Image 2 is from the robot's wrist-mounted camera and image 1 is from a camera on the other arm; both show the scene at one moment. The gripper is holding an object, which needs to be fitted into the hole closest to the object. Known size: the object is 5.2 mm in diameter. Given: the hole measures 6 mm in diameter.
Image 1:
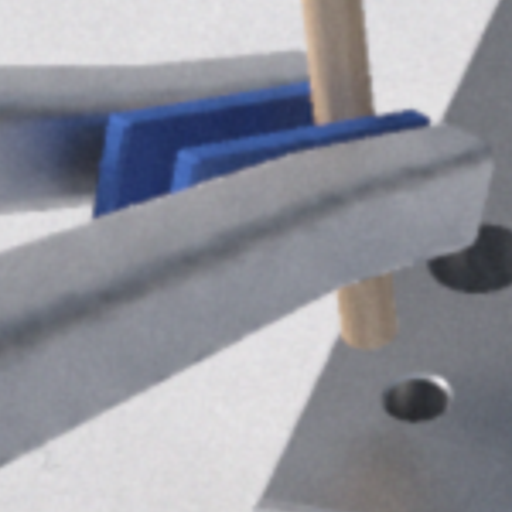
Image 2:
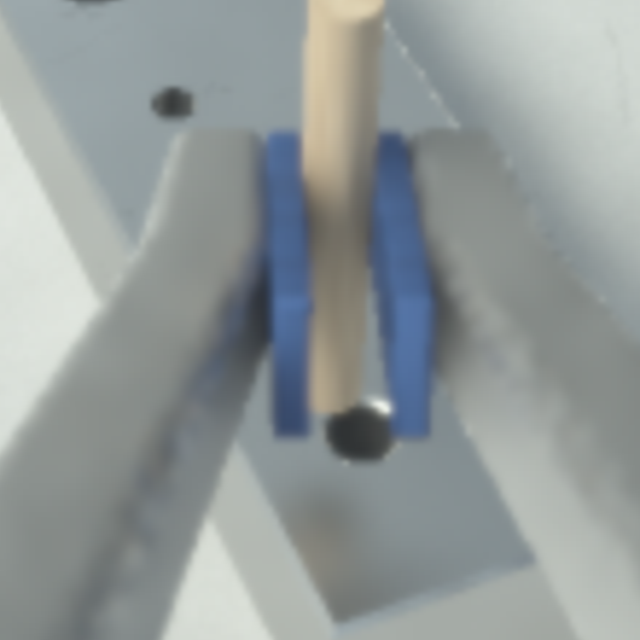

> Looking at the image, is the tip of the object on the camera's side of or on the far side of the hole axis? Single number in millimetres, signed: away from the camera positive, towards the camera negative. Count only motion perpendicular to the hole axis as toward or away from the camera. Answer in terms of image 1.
0.6
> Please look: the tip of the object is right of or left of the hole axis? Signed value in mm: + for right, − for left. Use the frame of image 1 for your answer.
-3.6
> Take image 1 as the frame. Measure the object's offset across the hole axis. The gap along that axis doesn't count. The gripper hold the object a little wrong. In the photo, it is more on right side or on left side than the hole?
Left side
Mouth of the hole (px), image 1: [416, 397]
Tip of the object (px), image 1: [369, 330]
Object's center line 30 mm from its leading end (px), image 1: [339, 63]
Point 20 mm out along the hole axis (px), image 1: [399, 230]
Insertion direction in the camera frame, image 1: [0.01, 0.65, 0.76]
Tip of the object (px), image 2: [329, 387]
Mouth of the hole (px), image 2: [362, 430]
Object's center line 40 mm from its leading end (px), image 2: [345, 16]
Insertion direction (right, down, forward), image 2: [-0.01, 0.72, 0.69]
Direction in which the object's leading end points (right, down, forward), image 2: [-0.01, 0.72, 0.69]
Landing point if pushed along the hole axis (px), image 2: [326, 452]
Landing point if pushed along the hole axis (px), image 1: [376, 397]
